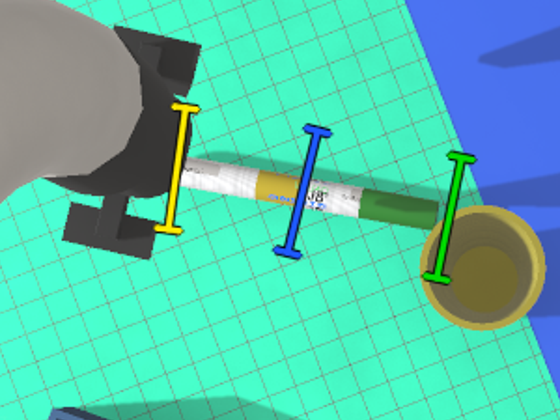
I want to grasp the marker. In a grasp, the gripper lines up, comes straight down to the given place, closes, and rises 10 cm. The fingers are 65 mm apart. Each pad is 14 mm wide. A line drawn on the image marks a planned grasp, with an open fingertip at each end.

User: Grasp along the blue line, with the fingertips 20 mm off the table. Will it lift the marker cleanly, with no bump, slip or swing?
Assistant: No
